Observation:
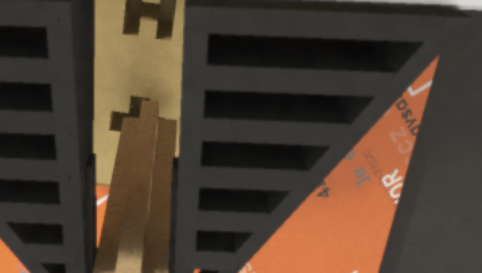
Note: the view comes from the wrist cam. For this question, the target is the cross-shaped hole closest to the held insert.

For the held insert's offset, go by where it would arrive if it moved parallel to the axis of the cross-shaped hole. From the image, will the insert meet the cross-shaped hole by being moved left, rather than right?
Yes
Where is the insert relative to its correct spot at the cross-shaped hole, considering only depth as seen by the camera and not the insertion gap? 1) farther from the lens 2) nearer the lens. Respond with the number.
2
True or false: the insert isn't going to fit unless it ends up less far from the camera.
False
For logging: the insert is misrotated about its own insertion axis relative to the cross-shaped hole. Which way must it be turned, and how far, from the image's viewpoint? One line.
clockwise 5.6 degrees
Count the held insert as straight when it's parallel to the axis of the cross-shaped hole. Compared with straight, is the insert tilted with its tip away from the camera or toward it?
It's tilted with its tip toward the camera.
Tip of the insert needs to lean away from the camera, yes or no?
Yes
